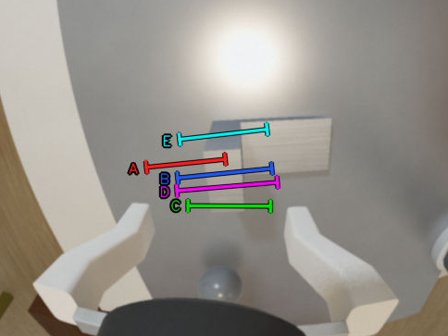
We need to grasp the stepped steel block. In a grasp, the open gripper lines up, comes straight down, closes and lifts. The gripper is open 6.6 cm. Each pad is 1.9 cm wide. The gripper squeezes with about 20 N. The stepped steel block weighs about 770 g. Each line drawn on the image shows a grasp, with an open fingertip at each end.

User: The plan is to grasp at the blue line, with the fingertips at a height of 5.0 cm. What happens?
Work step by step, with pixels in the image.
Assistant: Open fingertips: (177, 178) and (271, 168)
Way in: clear.
The fingers overlap it by 1.1 cm from their tips.
Width at the pads: 2.3 cm
Once gripped, the pads press on it head-on.
Weight: about 770 g
Center of mass: (247, 156), 1.5 cm horizontally from the middle of where it's gripped
The pads can hold that.
Answer: It's held firmly, and lifts cleanly.
